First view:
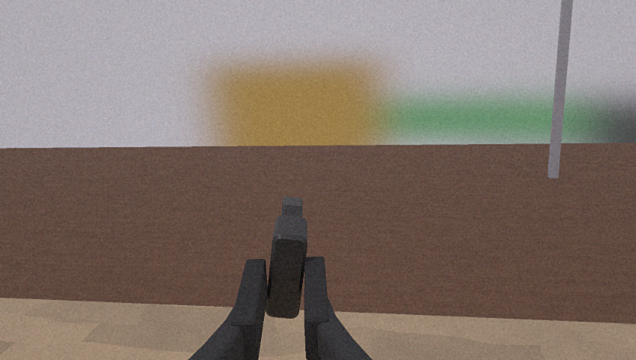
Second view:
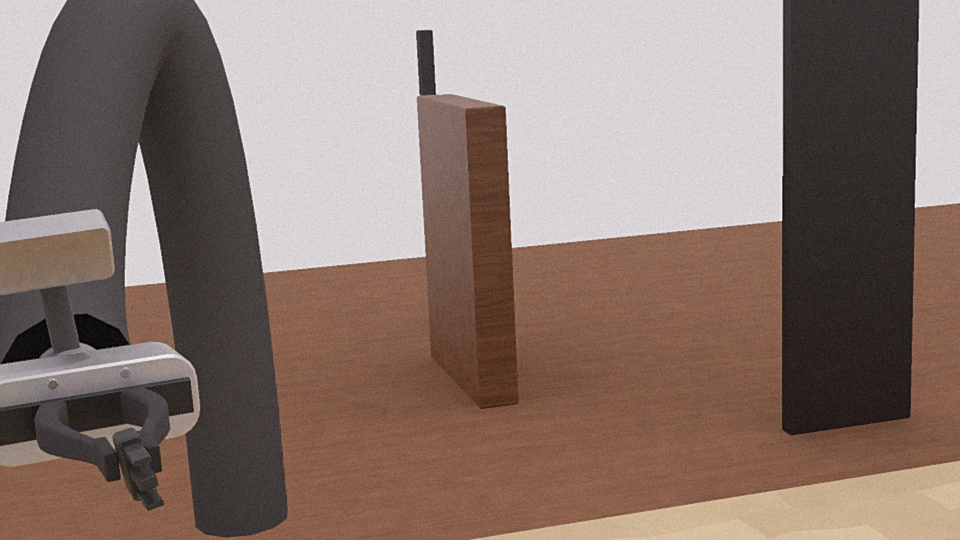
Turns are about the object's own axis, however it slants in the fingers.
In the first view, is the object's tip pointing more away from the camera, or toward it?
away
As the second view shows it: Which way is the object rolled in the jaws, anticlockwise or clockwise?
anticlockwise
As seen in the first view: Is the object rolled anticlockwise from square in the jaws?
no
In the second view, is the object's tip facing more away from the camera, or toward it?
toward
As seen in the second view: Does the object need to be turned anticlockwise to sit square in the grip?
no
